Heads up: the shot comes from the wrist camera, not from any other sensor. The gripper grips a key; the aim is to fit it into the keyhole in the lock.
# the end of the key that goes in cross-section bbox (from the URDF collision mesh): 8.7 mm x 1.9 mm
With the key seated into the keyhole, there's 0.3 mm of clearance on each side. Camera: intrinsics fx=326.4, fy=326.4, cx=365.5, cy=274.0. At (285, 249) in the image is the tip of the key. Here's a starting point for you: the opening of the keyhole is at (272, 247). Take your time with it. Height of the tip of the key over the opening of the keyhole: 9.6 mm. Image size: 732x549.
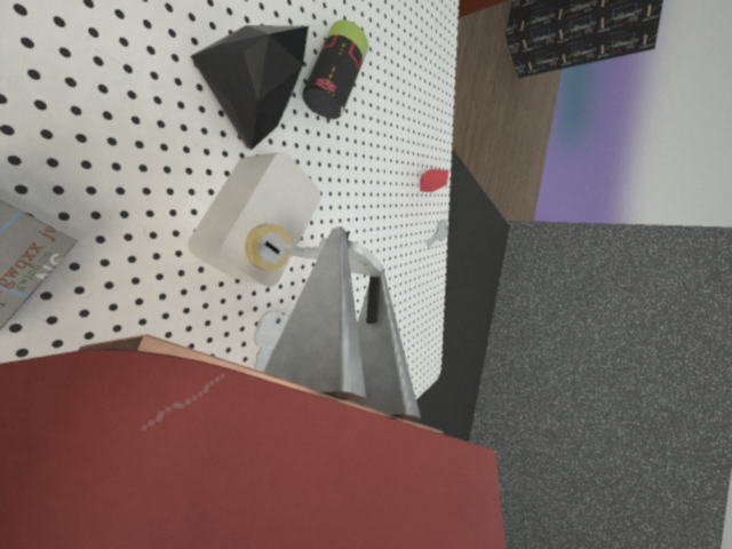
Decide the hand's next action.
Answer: It's lined up and straight, so push it straight in.
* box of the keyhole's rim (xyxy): [264, 240, 280, 255]
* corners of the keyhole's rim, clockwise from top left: (266, 240), (280, 250), (278, 255), (264, 244)
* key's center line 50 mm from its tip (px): (374, 261)
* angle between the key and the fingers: 69 degrees
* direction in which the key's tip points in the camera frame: [-0.79, -0.13, 0.60]
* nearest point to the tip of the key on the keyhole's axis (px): (285, 249)
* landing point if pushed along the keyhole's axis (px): (272, 247)
